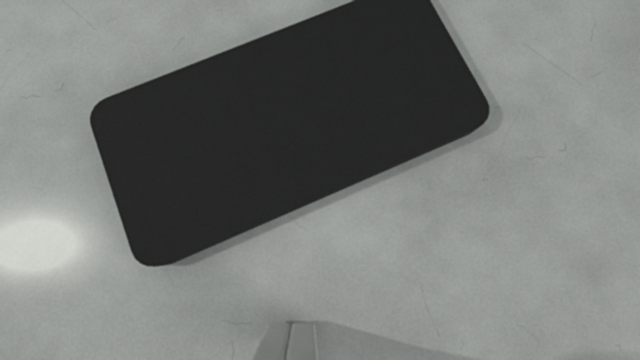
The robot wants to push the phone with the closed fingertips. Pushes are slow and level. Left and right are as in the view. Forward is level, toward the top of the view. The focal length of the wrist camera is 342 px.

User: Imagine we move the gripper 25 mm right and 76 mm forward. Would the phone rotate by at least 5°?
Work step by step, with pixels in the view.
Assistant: The push goes from [291, 338] to [361, 122].
In the view, it goes mostly up.
The center of mass is at [290, 116].
The push's line passes right of the center of mass.
Pushing up, right of the center of mass, turns it counterclockwise.
Answer: Yes.
